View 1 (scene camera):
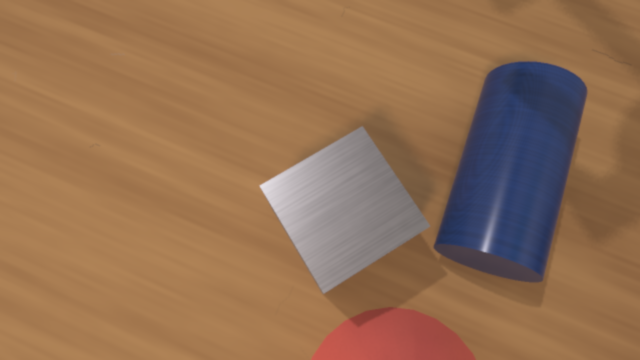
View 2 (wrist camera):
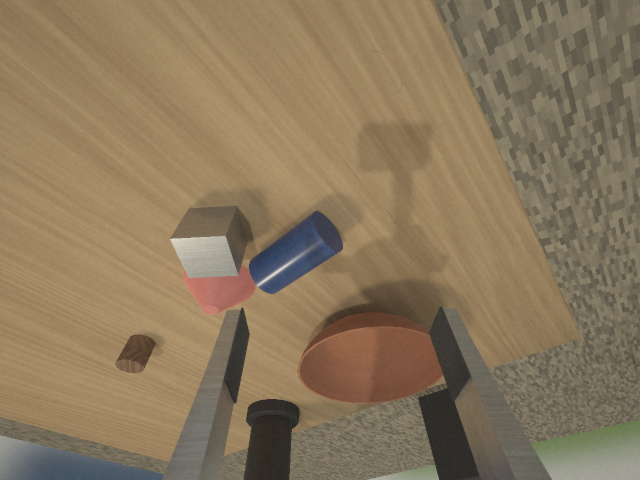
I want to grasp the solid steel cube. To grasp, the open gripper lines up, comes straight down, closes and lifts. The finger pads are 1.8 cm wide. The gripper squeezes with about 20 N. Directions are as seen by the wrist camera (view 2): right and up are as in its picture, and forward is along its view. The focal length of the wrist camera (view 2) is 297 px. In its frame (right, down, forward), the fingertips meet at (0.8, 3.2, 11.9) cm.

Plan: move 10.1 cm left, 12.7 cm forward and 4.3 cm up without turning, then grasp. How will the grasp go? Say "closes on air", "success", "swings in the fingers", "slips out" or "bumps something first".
success
